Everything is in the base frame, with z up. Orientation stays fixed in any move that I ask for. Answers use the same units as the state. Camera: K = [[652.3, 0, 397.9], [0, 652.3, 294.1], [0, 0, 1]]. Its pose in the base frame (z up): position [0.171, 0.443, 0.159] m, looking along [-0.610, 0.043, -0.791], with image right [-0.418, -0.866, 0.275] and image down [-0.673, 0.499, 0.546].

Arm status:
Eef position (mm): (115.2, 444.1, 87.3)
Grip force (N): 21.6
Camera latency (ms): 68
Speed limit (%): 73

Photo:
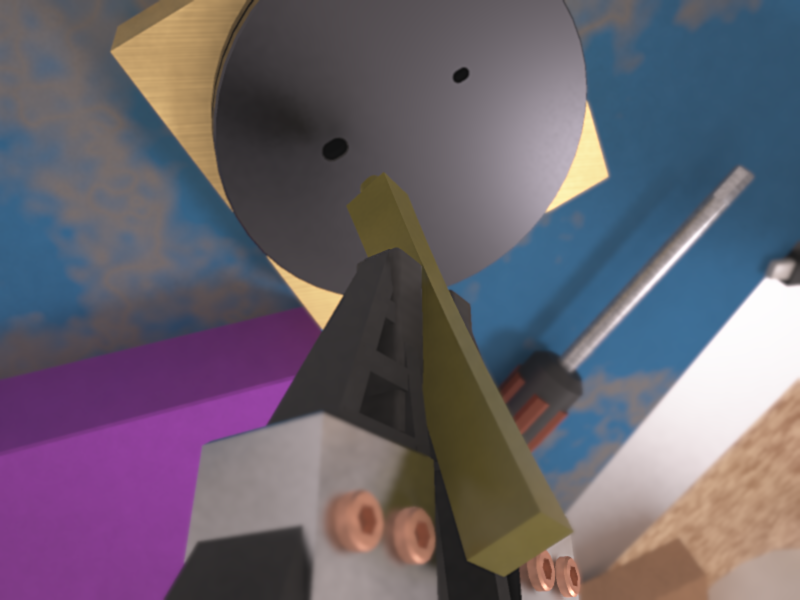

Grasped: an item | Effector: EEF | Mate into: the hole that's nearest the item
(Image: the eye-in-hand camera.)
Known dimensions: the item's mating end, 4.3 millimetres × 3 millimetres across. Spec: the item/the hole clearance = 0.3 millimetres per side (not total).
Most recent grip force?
21.6 N
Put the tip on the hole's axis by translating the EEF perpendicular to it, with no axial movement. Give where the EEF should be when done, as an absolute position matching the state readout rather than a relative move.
(119.0, 446.5, 87.3)
